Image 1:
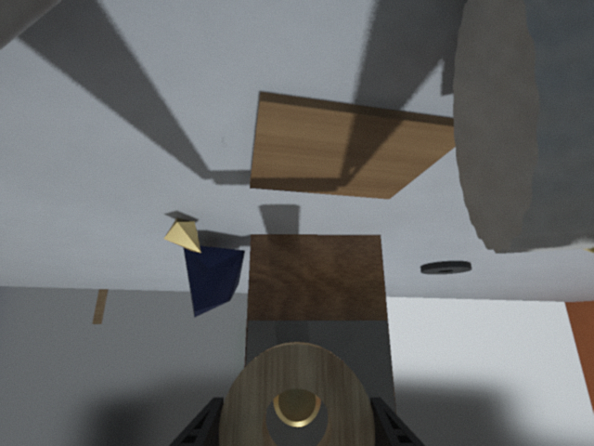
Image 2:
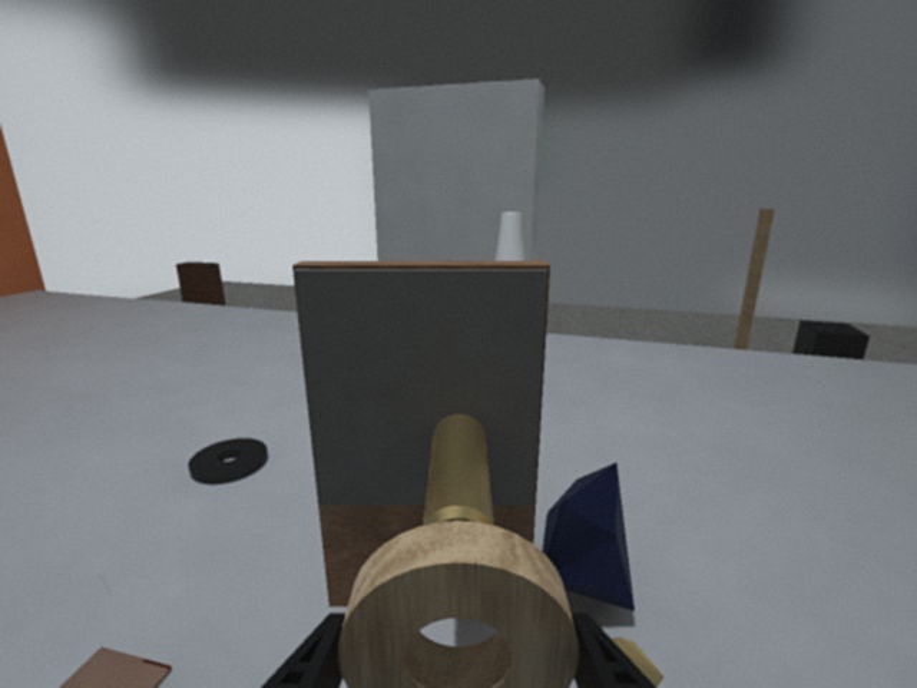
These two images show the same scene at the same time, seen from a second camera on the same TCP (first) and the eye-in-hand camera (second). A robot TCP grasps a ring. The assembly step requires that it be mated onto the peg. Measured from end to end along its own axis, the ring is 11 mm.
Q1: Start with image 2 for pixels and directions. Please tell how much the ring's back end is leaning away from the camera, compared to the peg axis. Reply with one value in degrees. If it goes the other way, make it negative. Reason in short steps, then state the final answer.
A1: If it were straight, the ring would be seen about 47° from end-on
It's seen about 47° from end-on
Its back end leans 47 - 47 = 0°
Final answer: 0
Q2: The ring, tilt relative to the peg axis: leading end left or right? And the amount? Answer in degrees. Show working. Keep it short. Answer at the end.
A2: Leading end at (458, 610)
10 mm back along its center line: (458, 654)
If it were straight, that would be at (458, 654)
The difference has a component of 0.3 px right
At about 5.31 px/mm, that's 0.3 / 5.31 = 0.1 mm
Its back end leans asin(0.1 / 10) = 1° that way, so its leading end points left
Final answer: Left, 1°
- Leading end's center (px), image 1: (296, 416)
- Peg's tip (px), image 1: (297, 400)
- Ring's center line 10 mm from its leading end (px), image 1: (296, 426)
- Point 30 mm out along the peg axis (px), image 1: (297, 424)
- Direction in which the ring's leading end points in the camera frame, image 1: [0.00, 0.31, 0.95]
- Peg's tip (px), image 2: (458, 542)
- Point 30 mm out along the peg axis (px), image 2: (457, 654)
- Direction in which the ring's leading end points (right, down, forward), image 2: [0.00, -0.31, 0.95]
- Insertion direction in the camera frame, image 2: [0.01, -0.31, 0.95]
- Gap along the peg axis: 20.4 mm
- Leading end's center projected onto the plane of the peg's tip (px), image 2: (458, 541)
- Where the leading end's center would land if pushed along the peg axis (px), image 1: (296, 401)
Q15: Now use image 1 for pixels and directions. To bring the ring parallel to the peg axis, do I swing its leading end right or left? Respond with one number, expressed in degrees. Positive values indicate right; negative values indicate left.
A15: 0
